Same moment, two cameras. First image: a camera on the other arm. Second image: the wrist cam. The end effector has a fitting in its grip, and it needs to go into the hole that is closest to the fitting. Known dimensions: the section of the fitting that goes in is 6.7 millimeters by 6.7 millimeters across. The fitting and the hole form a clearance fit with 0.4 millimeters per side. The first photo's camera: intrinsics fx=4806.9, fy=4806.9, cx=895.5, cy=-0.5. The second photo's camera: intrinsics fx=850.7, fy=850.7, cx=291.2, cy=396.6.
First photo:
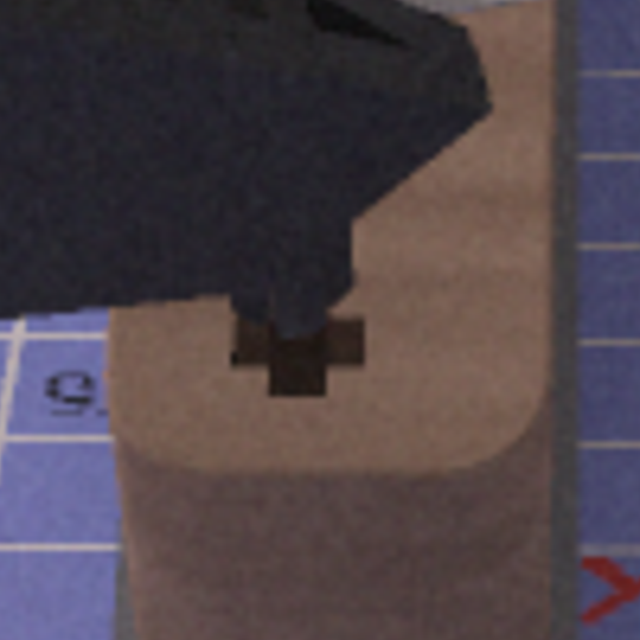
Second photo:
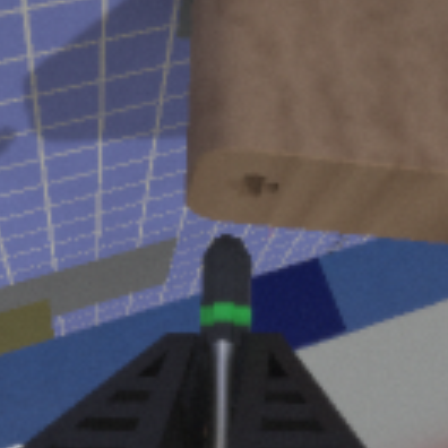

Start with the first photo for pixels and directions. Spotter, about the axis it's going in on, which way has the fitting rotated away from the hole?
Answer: Counterclockwise
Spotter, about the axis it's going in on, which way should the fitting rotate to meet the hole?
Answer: Clockwise
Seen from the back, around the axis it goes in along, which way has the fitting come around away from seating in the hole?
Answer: Counterclockwise
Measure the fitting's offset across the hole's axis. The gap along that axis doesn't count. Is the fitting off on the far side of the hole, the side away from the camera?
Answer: No
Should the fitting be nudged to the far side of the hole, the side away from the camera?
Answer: Yes
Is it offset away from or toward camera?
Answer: Toward
